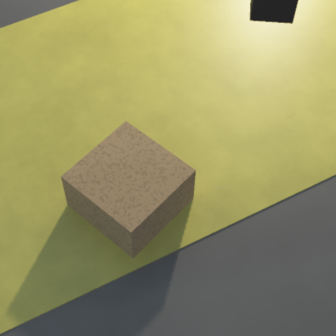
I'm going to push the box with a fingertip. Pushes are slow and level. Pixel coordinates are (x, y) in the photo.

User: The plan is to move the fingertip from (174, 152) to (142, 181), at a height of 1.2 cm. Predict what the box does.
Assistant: It slides along with almost no turn.
